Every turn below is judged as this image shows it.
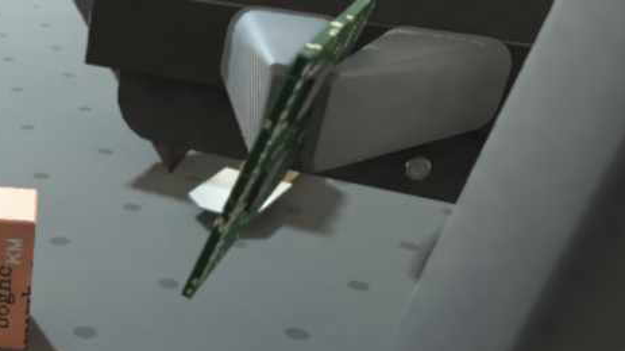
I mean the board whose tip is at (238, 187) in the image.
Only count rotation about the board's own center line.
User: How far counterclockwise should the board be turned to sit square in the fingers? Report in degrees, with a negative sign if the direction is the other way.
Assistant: 14.5
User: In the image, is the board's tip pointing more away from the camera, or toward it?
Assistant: Toward
